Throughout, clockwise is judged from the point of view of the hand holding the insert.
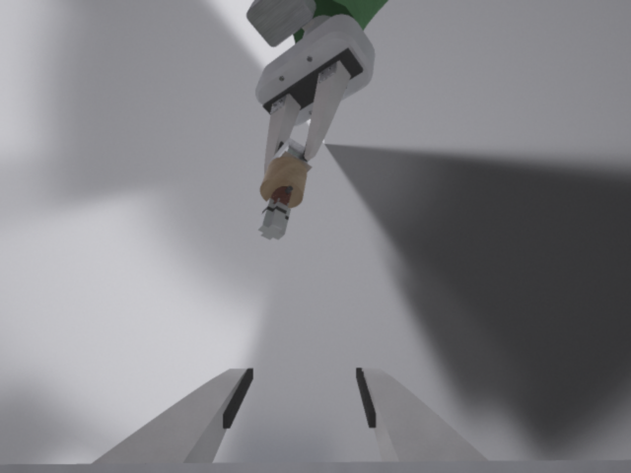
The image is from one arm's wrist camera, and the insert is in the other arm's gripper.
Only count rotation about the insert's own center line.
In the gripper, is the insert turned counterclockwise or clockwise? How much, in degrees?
18 deg clockwise

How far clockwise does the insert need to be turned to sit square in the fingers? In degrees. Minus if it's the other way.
-18
